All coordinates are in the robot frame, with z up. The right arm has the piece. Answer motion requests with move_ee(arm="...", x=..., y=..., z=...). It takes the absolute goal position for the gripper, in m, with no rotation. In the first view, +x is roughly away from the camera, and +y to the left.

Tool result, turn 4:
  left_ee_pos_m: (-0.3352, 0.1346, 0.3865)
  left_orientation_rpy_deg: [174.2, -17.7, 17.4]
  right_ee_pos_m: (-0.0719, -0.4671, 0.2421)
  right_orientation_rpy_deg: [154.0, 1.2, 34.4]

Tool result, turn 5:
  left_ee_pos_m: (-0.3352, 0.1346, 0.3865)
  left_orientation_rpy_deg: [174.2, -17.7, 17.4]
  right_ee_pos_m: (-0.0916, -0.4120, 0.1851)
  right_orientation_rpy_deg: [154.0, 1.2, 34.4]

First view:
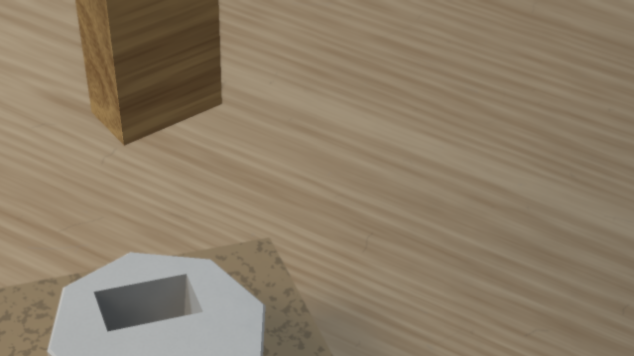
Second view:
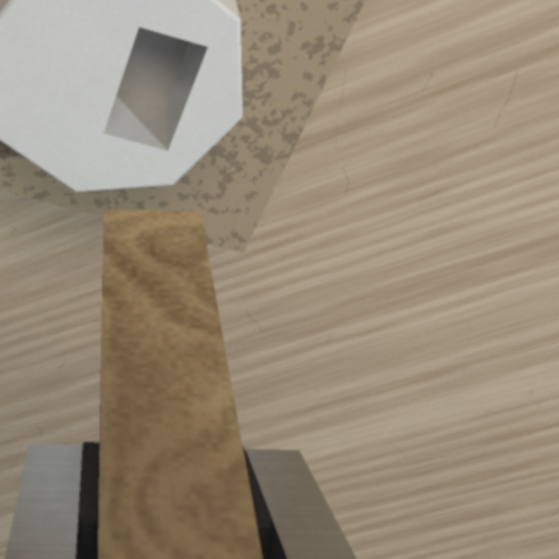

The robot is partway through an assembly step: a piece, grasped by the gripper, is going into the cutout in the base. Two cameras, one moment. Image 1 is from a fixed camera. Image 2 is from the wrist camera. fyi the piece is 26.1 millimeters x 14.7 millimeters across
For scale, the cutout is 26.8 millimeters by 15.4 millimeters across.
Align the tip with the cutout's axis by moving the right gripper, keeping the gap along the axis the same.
move_ee(arm="right", x=-0.0903, y=-0.4105, z=0.1851)
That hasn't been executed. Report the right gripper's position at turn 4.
(-0.0719, -0.4671, 0.2421)
